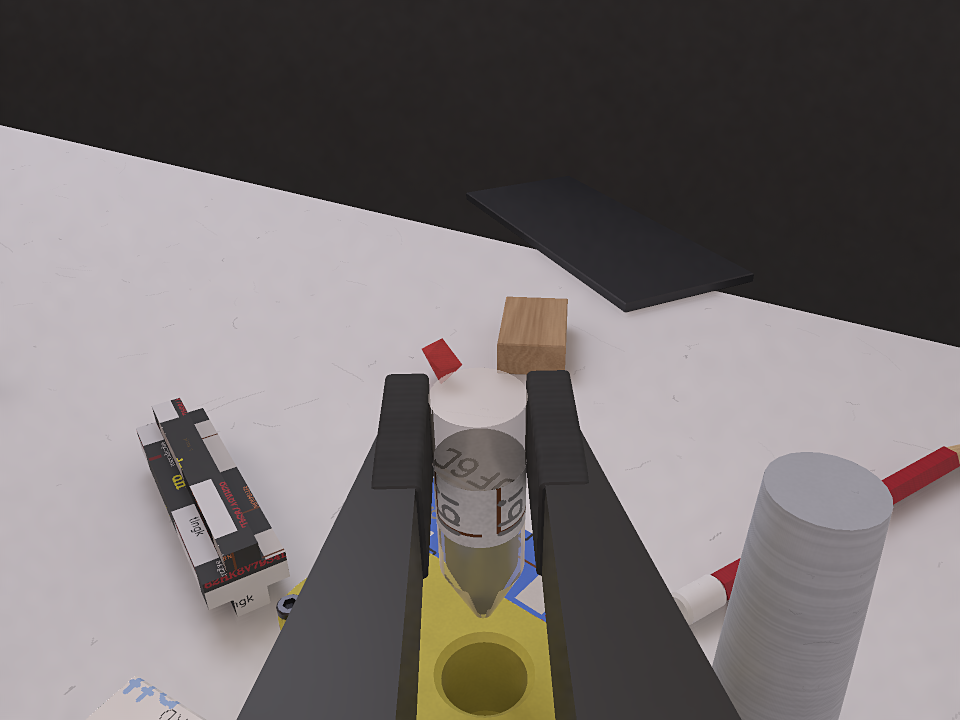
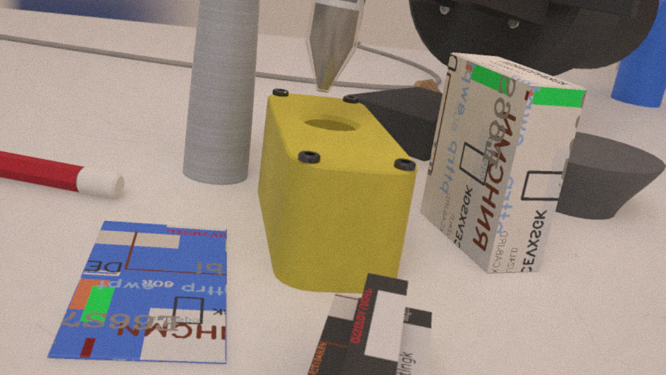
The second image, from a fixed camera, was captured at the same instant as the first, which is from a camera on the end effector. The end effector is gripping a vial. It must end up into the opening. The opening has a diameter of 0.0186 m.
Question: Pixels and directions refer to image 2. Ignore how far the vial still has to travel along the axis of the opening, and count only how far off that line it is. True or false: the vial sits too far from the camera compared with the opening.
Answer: False
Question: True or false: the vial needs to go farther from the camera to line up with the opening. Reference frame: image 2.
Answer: True
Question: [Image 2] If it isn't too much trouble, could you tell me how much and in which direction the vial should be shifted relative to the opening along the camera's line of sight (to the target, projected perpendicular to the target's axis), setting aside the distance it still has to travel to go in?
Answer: 5.2 mm away from the camera
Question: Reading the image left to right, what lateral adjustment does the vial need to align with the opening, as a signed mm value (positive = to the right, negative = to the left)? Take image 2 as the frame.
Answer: +4.2 mm
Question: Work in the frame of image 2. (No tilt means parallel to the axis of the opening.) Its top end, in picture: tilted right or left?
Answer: right
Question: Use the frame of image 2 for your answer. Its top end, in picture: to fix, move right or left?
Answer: left
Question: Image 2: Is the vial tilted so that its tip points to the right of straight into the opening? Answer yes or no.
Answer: no
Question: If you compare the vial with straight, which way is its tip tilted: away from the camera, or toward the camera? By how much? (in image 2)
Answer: Toward the camera, 3 degrees
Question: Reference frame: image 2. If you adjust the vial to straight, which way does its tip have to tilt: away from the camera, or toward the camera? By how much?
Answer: Away from the camera, 3 degrees
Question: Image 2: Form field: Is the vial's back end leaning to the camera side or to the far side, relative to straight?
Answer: The back end leans 3° to the far side.
